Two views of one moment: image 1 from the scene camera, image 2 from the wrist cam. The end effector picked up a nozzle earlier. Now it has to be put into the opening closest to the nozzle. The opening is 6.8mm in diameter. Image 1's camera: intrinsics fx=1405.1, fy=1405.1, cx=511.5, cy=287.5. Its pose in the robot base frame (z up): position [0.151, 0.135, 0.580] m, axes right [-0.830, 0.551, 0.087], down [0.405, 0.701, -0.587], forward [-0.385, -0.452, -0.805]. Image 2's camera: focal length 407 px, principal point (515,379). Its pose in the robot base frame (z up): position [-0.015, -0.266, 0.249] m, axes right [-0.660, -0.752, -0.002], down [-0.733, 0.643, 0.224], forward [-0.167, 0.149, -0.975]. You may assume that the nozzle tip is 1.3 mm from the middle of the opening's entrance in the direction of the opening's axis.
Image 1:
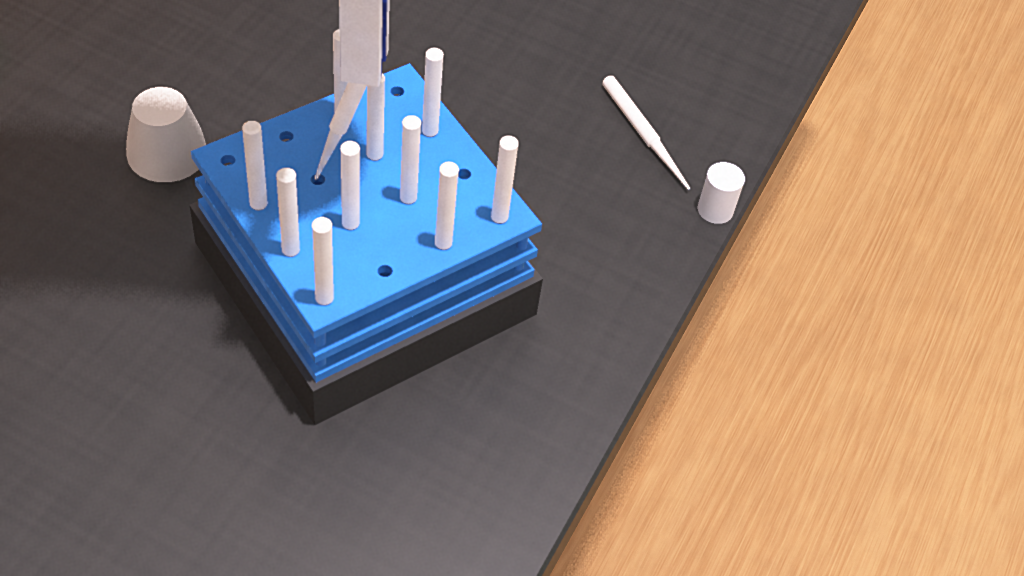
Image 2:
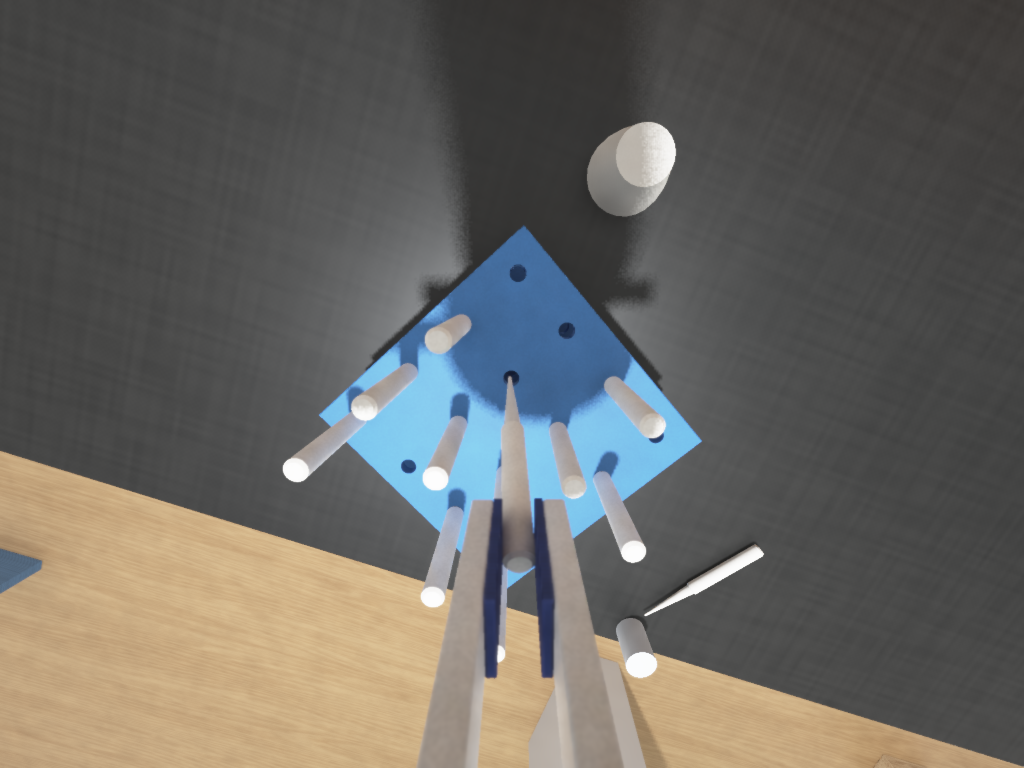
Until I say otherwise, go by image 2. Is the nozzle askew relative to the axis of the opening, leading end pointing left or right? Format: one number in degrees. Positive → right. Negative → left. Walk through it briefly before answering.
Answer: Leading end at (509,377)
50 mm back along its center line: (513,457)
If it were straight, that would be at (506,415)
The difference has a component of 6.8 px right
At about 3.33 px/mm, that's 6.8 / 3.33 = 2.0 mm
Its back end leans asin(2.0 / 50) = 2° that way, so its leading end points left
=> -2

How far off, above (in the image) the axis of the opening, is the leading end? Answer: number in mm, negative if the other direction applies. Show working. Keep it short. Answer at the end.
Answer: Leading end at (509,377), opening at (511,378)
Gap along the axis ≈ 1.3 mm
Pushed straight in, it lands at (509,376)
Its miss has a component of 1.6 px toward the top of the picture
Scale that way ≈ 2.34 px/mm
Offset = 1.6 / 2.34 = 0.7 mm
=> 0.7

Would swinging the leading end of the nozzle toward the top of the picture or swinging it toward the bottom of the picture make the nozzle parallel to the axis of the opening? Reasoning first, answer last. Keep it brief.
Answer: Leading end at (509,377)
50 mm back along its center line: (513,457)
If it were straight, that would be at (506,415)
The difference has a component of 44.9 px toward the bottom of the picture
At about 3.14 px/mm, that's 44.9 / 3.14 = 14.3 mm
Its back end leans asin(14.3 / 50) = 17° that way, so its leading end points toward the top of the picture
=> down

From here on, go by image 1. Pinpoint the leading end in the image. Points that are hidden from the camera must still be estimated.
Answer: (316,178)

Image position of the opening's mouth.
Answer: (317,179)

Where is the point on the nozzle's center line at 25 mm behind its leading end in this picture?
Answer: (331,144)

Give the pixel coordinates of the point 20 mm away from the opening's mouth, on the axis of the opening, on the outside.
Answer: (316,150)

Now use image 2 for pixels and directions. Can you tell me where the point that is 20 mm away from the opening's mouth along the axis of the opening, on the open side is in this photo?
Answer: (510,390)

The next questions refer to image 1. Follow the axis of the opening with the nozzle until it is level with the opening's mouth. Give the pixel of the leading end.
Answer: (316,180)
